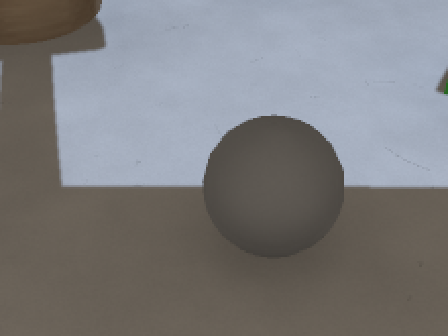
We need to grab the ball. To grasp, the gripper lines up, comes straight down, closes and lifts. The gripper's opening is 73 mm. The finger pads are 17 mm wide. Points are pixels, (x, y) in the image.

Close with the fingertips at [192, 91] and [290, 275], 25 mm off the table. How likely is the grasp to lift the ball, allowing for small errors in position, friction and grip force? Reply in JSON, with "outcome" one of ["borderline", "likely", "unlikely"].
{"outcome": "borderline"}
